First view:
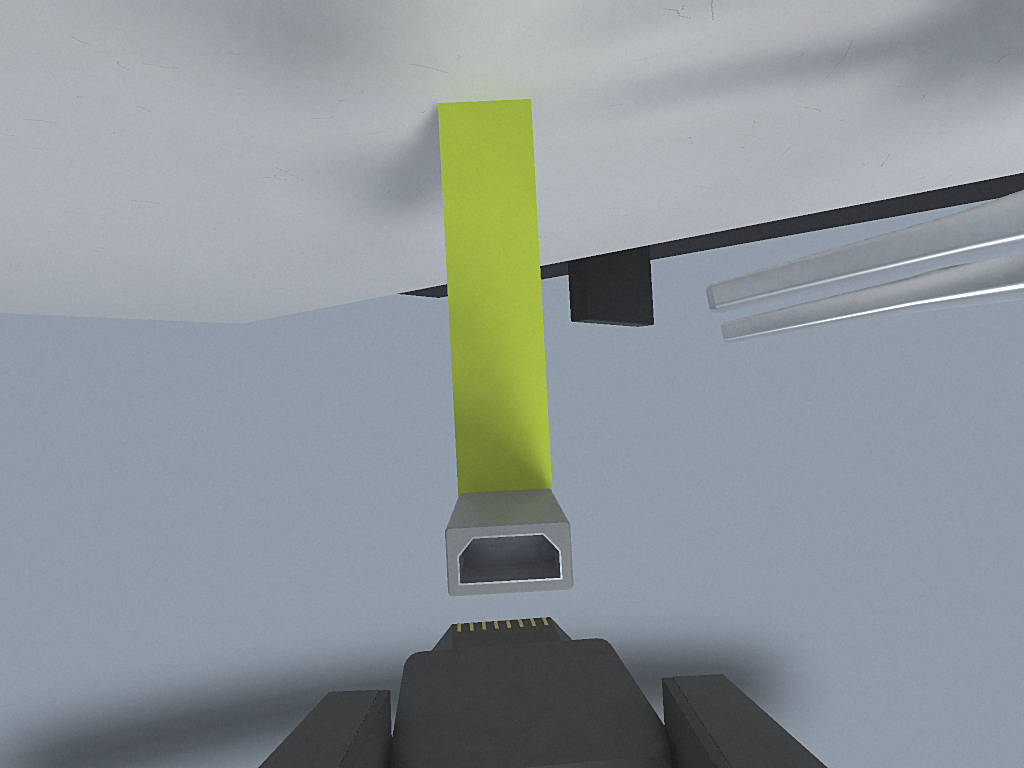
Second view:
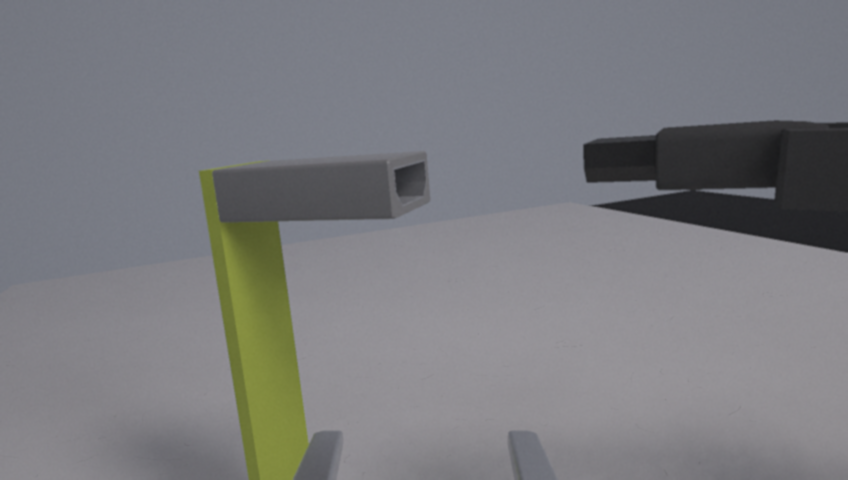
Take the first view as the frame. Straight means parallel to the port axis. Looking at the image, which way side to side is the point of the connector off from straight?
Left
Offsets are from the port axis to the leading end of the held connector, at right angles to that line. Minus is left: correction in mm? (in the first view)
1.7 mm
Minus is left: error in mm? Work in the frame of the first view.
-1.7 mm
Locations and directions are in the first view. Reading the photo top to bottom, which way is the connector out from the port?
Toward the bottom
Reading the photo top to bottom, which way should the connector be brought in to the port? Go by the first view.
Toward the top
